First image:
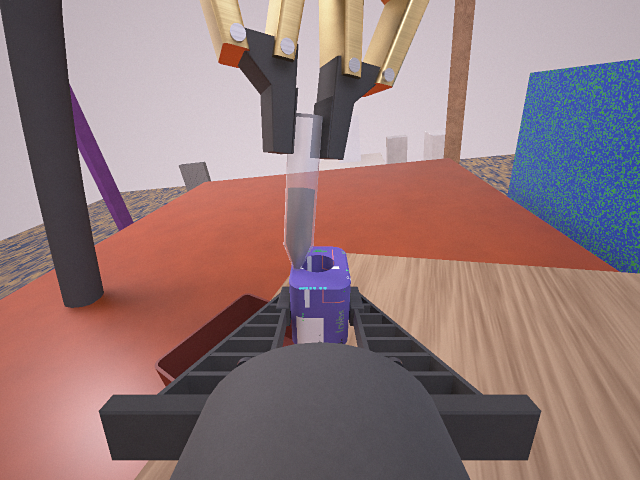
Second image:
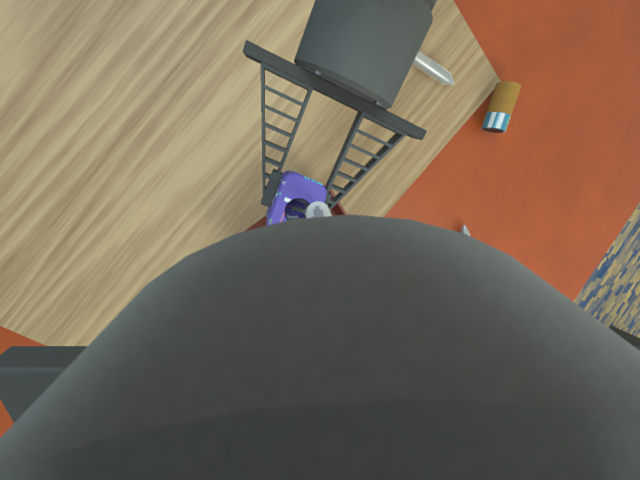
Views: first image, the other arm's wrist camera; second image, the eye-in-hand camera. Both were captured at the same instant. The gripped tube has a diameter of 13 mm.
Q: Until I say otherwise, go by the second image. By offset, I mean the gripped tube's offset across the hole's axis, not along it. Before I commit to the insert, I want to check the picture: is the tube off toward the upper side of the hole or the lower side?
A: It's off toward the upper side in the picture.
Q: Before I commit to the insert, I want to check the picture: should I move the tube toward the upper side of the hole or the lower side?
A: Move it toward the lower side in the picture.
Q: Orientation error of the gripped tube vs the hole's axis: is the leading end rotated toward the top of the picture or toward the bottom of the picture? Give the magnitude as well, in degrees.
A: up, 5 degrees
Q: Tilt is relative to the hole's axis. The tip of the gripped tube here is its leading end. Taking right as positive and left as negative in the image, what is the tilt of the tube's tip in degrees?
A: 7°
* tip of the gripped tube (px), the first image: (297, 269)
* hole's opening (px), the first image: (317, 263)
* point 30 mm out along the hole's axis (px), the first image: (317, 202)
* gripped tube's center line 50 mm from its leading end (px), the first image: (303, 153)
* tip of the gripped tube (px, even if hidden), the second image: (316, 207)
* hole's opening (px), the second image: (298, 211)
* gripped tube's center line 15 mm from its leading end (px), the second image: (318, 214)
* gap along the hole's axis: 0.3 mm
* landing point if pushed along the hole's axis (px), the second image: (316, 207)
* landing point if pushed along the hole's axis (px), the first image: (297, 269)
